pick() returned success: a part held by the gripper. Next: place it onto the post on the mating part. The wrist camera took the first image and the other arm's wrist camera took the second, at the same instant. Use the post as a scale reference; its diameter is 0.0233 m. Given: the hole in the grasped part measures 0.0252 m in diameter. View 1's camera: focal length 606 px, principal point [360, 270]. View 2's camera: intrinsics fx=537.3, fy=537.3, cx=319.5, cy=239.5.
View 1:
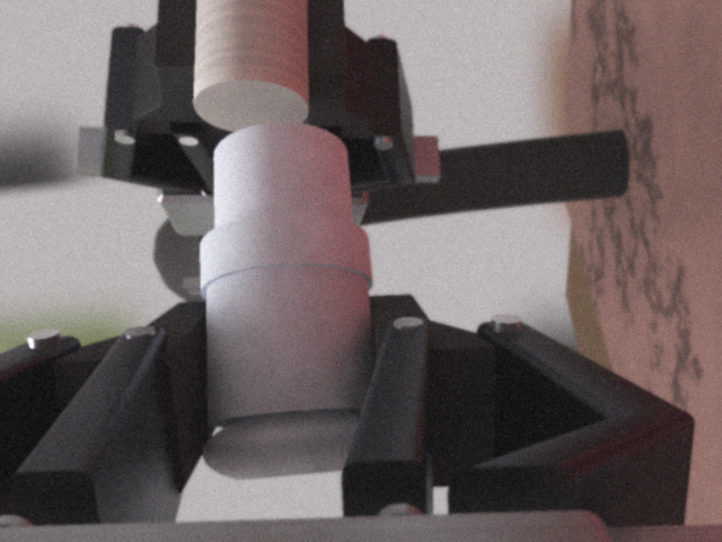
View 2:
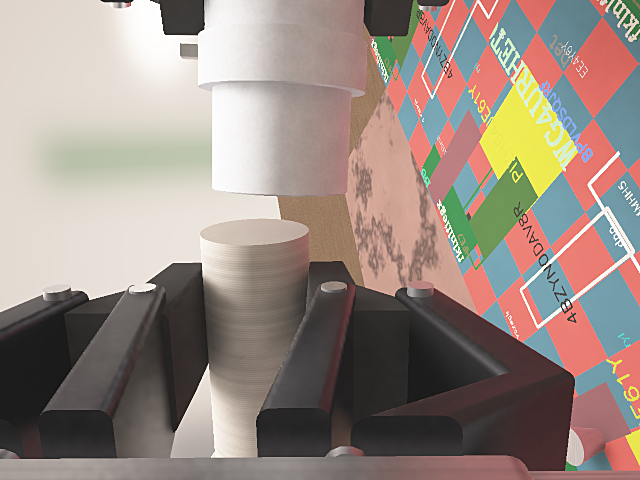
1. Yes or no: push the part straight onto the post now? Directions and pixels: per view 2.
No. Swing the part's tail end 3.1° left and 5.3° to the near side, pivoting on its leading end. Shift the part 5.6 mm left and 3.5 mm to the far side. Then guide it straight on.
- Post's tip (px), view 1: [252, 109]
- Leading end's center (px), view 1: [281, 157]
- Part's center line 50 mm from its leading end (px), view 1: [293, 399]
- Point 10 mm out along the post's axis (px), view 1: [251, 154]
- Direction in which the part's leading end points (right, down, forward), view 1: [-0.09, -0.95, 0.31]
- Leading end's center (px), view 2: [280, 190]
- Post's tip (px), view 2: [254, 230]
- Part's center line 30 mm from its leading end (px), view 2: [283, 38]
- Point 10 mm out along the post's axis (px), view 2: [252, 184]
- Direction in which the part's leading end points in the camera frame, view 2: [-0.04, 0.99, 0.17]
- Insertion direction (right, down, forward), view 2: [0.01, 0.97, 0.26]
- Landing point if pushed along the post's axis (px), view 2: [281, 233]
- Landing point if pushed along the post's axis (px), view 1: [281, 116]
